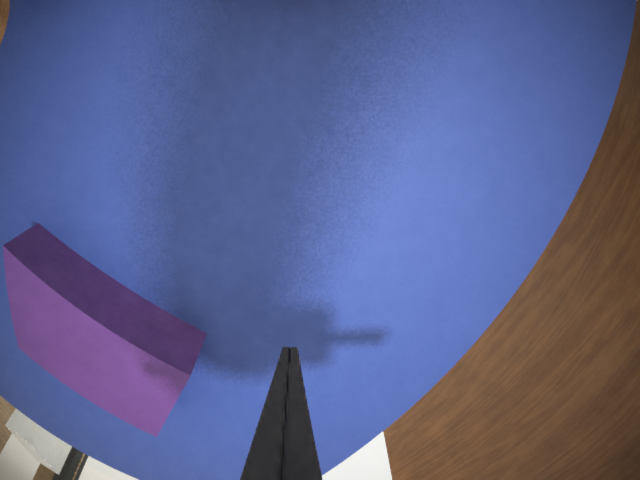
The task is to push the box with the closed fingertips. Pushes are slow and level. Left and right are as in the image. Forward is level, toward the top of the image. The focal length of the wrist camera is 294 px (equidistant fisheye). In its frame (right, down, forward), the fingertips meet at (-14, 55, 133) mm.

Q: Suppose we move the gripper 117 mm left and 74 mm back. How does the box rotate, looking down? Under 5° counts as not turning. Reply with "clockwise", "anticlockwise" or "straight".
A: clockwise

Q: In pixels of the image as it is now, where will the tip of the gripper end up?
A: (140, 409)

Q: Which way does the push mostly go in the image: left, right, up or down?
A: left

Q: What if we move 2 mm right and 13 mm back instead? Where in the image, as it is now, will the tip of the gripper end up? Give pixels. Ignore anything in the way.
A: (295, 371)
